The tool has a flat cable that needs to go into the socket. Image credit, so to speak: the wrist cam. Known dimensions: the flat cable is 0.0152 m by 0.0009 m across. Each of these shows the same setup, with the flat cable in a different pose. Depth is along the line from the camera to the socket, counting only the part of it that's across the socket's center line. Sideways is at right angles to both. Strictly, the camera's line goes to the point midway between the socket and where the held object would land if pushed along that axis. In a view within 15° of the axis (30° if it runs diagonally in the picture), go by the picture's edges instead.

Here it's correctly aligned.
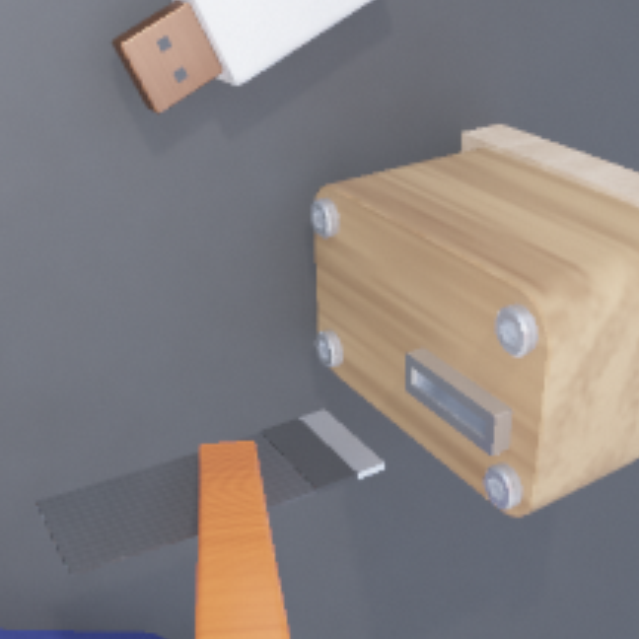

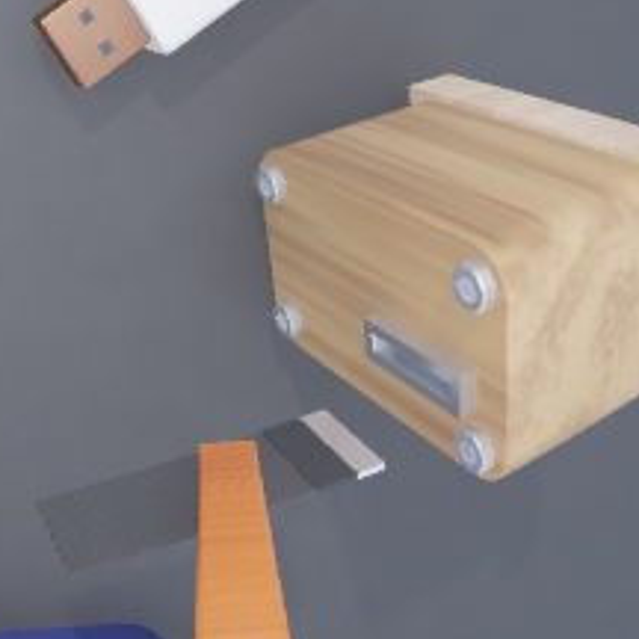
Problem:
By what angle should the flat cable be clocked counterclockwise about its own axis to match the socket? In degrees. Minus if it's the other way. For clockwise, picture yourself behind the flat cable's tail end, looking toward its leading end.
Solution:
0

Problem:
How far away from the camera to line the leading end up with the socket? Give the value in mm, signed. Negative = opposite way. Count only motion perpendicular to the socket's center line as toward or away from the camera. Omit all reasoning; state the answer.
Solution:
-4
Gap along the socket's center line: 10 mm

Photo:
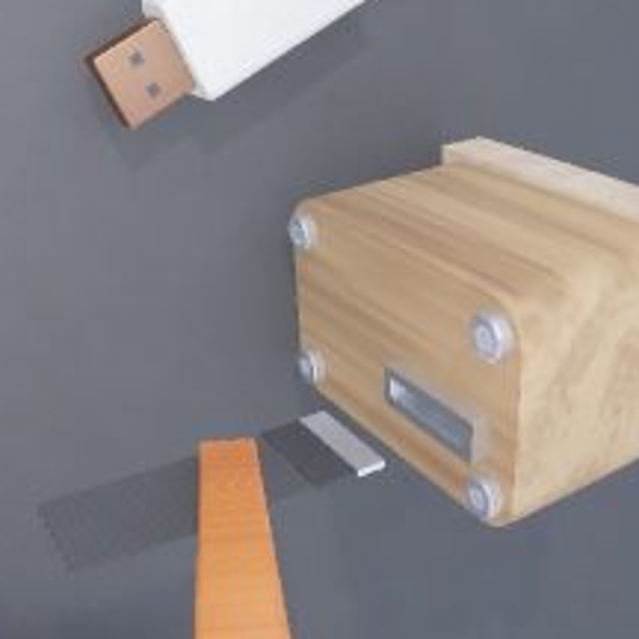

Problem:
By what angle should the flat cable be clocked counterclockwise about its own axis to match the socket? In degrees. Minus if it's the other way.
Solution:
0

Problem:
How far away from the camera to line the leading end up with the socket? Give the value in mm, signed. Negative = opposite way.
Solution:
0
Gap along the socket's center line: 12 mm

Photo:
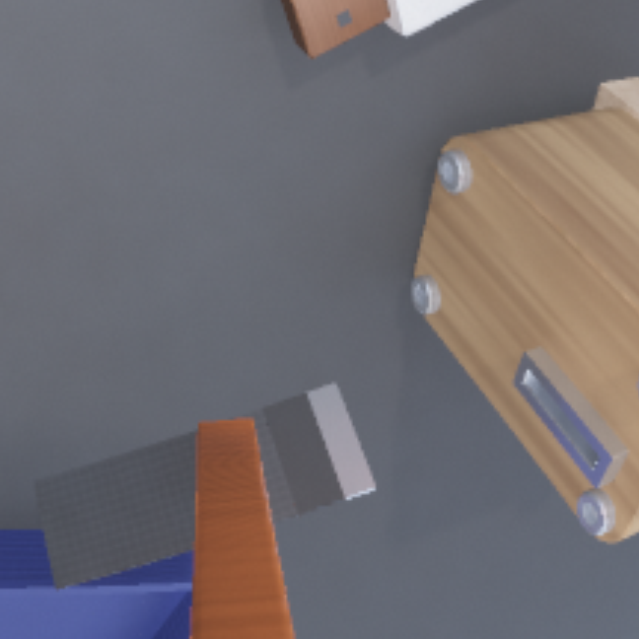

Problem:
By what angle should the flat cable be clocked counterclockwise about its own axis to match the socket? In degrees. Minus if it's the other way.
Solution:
13

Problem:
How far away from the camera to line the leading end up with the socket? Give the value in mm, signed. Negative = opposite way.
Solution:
-4
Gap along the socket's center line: 28 mm

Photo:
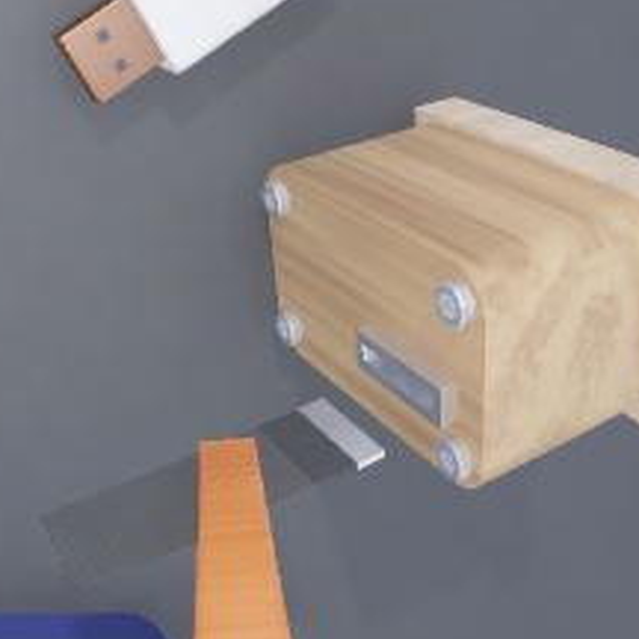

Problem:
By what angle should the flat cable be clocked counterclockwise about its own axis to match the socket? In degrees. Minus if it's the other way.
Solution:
0

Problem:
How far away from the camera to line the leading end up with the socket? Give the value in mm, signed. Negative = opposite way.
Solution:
4
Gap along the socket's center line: 11 mm

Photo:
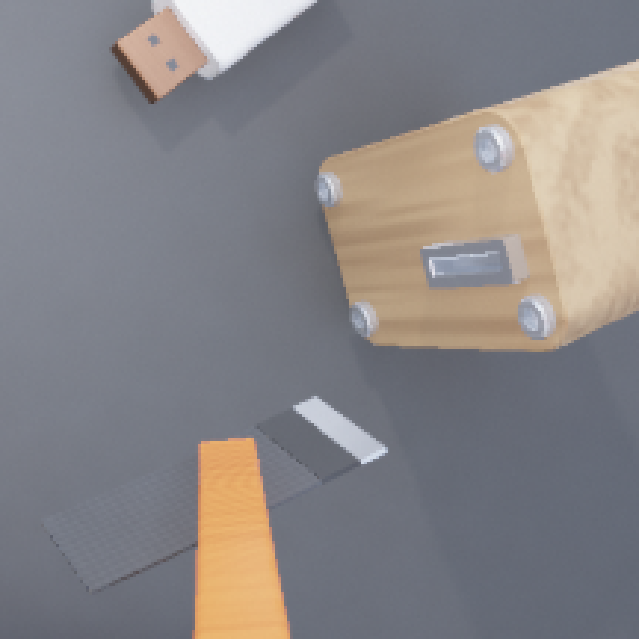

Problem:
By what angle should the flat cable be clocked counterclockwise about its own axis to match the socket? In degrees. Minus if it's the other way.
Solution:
24
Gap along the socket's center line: 27 mm
